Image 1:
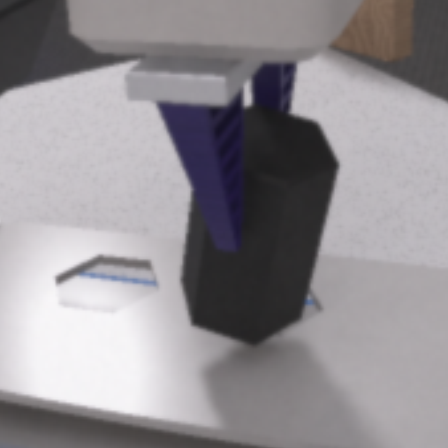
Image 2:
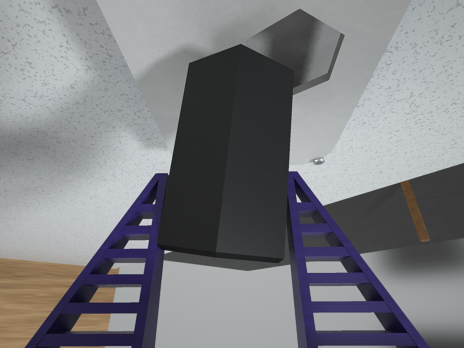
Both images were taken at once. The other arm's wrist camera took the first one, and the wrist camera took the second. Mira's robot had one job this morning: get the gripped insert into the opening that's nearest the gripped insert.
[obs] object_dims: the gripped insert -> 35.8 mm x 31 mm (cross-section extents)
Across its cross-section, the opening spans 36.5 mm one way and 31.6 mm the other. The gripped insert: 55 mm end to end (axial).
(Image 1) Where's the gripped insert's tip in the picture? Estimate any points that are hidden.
(239, 302)
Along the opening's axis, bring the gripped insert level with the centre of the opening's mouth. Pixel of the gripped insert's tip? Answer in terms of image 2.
(240, 58)
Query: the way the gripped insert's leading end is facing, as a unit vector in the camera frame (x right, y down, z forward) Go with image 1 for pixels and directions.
[-0.10, 0.75, 0.66]
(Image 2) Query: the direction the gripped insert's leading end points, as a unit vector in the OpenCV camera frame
[0.11, -0.96, 0.27]
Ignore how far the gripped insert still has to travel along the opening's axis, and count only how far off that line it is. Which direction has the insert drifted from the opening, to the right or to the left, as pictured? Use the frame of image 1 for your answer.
It has drifted to the left.
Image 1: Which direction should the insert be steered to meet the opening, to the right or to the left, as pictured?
It should be steered to the right.
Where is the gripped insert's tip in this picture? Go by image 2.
(241, 81)
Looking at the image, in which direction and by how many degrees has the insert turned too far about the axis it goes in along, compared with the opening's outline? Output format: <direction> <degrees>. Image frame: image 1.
clockwise 2
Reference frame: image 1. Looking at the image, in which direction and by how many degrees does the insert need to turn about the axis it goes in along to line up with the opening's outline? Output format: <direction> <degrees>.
counterclockwise 2
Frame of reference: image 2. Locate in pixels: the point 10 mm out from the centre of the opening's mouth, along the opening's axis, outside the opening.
(293, 82)
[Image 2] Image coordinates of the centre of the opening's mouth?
(290, 61)
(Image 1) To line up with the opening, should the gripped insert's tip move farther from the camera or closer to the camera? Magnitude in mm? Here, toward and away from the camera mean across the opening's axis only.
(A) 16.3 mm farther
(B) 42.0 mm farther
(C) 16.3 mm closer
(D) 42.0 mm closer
A
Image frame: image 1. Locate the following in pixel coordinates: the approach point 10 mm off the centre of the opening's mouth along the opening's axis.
(263, 274)
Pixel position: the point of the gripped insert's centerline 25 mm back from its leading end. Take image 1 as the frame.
(252, 233)
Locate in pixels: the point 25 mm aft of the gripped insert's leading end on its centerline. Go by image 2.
(233, 153)
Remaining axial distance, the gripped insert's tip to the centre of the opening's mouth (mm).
11.1 mm
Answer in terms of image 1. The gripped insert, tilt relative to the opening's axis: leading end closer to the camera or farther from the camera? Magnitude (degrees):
10° farther
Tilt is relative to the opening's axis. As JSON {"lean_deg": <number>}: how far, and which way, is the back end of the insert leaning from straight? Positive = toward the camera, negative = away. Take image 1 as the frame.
{"lean_deg": 10}
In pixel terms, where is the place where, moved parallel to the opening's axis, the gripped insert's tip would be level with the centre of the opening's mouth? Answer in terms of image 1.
(241, 334)
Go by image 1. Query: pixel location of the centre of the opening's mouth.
(264, 302)
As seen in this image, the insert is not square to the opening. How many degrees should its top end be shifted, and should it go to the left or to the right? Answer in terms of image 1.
10 degrees, to the left
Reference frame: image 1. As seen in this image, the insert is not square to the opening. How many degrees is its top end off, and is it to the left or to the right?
10 degrees, to the right
